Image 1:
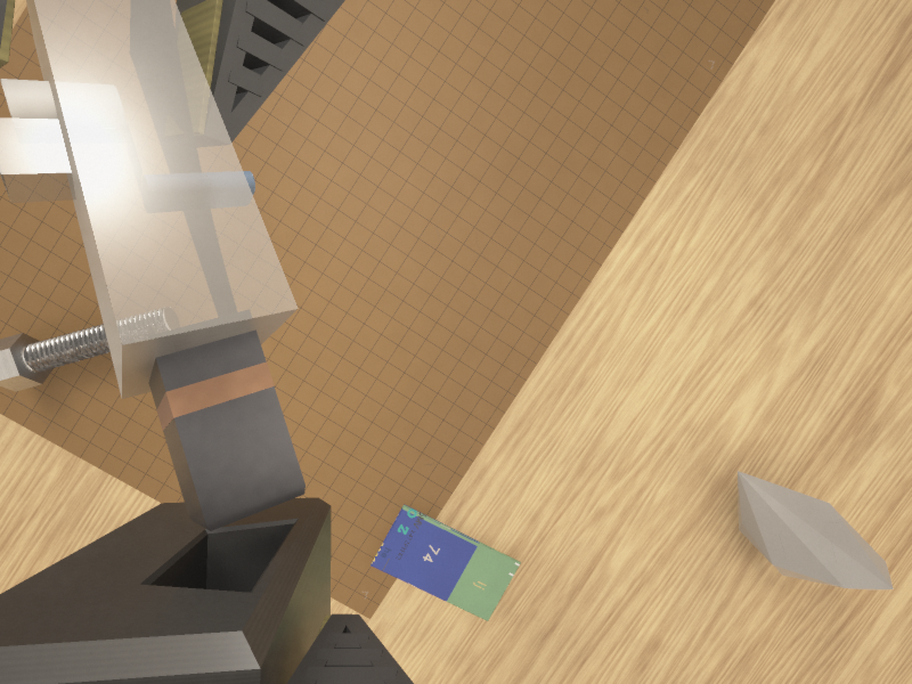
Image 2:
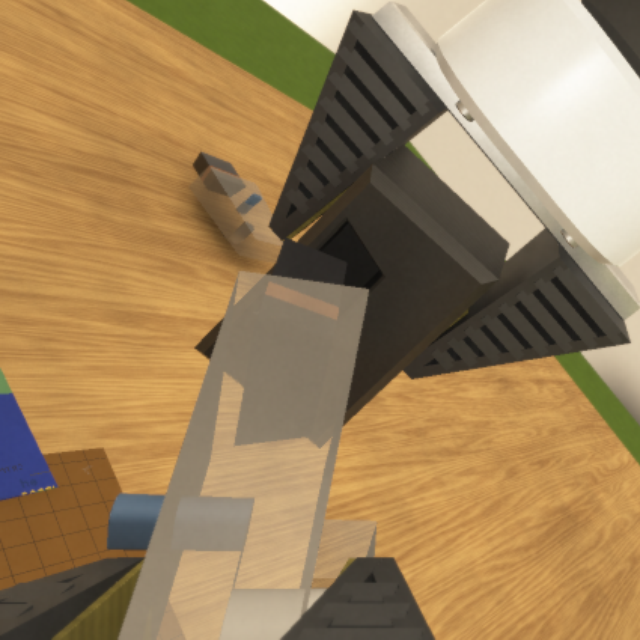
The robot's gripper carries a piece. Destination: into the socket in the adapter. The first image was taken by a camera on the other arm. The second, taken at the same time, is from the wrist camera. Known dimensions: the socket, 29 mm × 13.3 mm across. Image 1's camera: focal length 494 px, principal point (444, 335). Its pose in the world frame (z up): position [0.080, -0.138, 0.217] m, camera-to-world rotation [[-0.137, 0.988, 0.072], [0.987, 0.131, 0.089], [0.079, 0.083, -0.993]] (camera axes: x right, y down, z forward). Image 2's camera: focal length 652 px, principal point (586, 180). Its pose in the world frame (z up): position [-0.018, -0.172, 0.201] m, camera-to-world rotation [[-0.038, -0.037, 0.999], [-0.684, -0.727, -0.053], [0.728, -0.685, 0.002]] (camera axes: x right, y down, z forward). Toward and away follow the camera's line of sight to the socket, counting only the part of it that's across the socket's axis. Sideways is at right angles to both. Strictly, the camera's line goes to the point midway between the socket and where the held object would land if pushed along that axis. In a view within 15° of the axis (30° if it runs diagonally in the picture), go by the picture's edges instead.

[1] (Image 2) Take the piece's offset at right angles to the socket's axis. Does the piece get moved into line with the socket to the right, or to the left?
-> right
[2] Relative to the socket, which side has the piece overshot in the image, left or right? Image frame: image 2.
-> Left
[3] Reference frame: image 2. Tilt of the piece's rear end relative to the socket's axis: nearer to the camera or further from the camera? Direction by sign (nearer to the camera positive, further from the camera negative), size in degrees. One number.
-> -2
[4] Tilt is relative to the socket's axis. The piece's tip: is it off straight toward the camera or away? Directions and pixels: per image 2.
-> Toward, by 2°.
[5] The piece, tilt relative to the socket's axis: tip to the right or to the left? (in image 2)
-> Left
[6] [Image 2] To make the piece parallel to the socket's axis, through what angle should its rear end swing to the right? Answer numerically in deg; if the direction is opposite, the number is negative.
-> -18
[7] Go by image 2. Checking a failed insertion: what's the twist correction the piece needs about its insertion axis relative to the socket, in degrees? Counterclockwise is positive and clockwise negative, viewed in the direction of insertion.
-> -28°
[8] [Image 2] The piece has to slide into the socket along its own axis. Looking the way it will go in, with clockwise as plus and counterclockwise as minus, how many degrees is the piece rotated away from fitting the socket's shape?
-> -28°
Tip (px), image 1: (241, 508)
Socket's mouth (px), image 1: (229, 550)
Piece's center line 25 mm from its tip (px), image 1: (192, 349)
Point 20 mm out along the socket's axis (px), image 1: (232, 413)
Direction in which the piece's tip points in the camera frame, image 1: [0.32, 0.94, -0.07]
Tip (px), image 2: (307, 295)
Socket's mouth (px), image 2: (325, 288)
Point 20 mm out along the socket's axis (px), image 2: (283, 332)
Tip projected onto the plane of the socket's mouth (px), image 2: (318, 283)
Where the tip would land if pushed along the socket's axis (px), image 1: (240, 549)
